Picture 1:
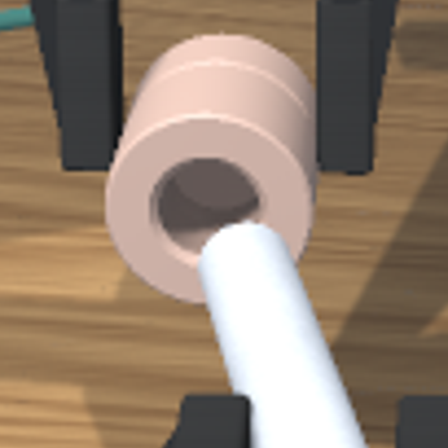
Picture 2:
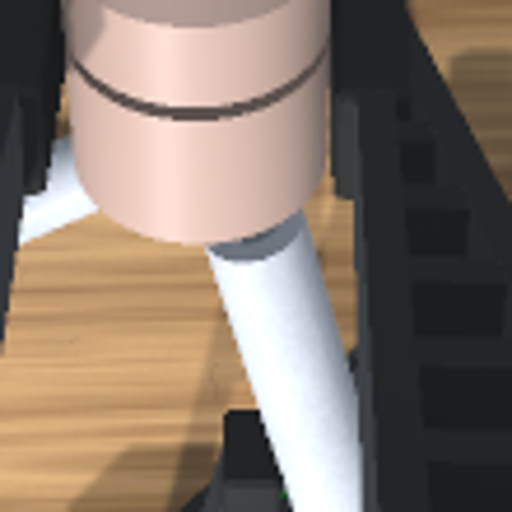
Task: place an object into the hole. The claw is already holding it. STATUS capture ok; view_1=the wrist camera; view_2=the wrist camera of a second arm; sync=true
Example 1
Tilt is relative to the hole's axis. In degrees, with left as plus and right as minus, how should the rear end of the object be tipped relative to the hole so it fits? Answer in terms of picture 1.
+12°
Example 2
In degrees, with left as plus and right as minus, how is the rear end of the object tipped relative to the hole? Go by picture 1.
-12°
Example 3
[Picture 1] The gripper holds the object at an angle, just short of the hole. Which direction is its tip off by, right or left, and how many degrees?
Left, 12 degrees
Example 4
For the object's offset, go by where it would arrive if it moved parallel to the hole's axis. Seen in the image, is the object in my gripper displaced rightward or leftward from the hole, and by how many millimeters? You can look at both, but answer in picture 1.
Rightward, 4.3 mm
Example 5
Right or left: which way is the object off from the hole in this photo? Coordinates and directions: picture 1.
It's off to the right.
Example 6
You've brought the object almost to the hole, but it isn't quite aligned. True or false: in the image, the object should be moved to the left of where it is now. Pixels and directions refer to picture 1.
True
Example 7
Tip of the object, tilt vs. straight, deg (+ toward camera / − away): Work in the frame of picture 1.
-3°
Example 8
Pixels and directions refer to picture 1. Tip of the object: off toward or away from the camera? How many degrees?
Away, 3°
